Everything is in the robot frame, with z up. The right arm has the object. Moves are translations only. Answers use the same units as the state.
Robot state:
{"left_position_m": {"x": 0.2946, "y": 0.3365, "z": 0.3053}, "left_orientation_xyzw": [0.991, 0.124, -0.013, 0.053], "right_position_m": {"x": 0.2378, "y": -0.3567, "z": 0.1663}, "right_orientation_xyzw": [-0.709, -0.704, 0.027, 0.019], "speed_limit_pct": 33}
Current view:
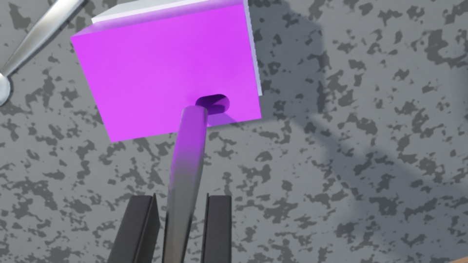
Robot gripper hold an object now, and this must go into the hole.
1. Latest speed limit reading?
33%

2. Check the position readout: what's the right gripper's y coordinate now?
-0.3567 m

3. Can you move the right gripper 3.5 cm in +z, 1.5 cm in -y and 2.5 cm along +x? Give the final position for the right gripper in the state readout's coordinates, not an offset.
{"x": 0.2628, "y": -0.3717, "z": 0.2013}
